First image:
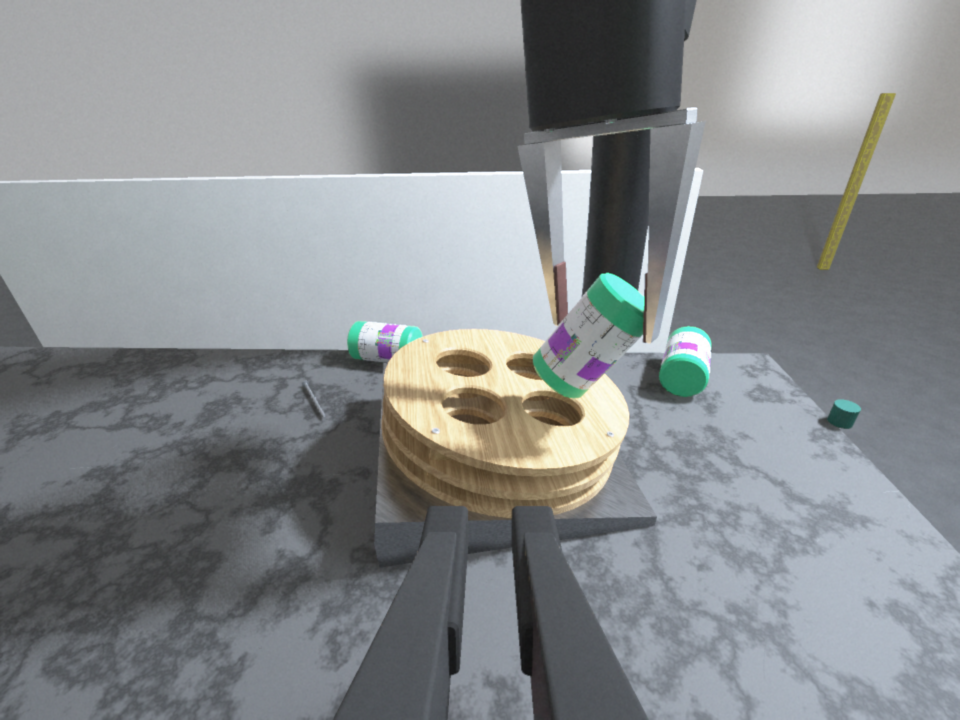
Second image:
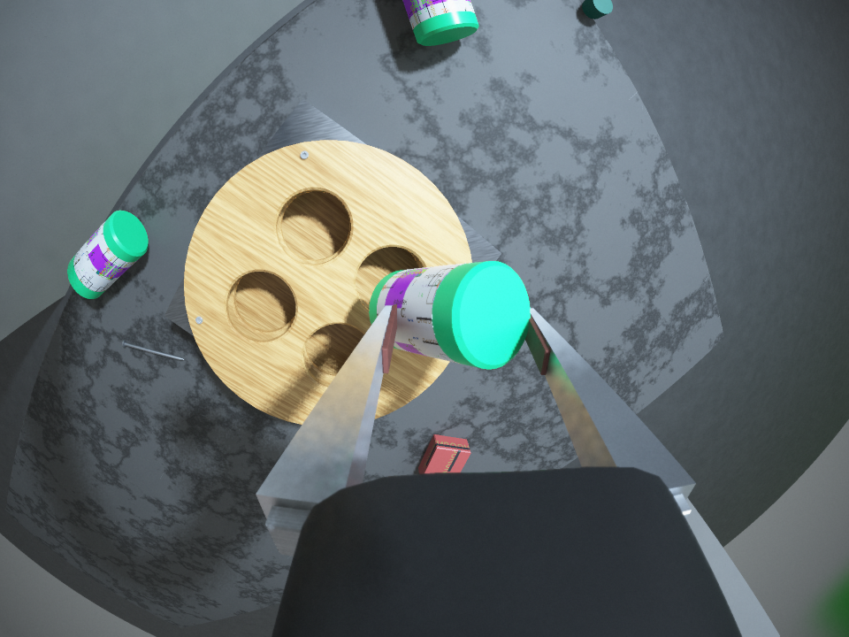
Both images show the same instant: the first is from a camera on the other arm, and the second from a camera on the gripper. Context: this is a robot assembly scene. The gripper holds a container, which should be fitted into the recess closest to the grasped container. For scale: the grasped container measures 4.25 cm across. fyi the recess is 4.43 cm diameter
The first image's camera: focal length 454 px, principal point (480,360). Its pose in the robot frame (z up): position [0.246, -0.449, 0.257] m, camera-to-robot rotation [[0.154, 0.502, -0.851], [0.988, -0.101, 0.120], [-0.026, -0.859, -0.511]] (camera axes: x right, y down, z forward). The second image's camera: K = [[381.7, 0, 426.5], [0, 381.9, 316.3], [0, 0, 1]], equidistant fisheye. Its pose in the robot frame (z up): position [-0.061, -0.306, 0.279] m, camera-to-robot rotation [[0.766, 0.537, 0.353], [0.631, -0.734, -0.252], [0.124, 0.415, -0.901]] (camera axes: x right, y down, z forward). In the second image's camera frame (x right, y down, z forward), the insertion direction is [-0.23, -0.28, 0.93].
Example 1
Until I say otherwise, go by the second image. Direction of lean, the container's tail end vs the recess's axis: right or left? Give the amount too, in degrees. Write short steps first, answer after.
Leading end at (402,309)
50 mm back along its center line: (462,313)
If it were straight, that would be at (423,341)
The difference has a component of 40.8 px right
At about 2.28 px/mm, that's 40.8 / 2.28 = 17.9 mm
Its tail end leans asin(17.9 / 50) = 21° that way, so its leading end points left
=> Right, 21 degrees

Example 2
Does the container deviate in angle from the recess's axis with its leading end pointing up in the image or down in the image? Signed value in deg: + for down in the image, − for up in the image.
11

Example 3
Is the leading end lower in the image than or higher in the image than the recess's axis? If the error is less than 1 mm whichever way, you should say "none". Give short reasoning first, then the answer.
Leading end at (402,309), recess at (392,283)
Gap along the axis ≈ 29.0 mm
Pushed straight in, it lands at (394,297)
Its miss has a component of 14.0 px down in the image
Scale that way ≈ 1.61 px/mm
Offset = 14.0 / 1.61 = 8.7 mm
=> Lower

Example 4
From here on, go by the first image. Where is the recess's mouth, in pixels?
(552,406)

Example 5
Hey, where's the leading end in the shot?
(556,376)

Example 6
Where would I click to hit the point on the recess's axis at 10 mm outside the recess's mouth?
(555,394)

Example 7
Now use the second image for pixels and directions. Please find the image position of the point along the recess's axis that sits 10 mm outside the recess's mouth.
(394,286)

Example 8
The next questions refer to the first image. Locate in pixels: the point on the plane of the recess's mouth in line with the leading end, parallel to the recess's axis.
(547,411)
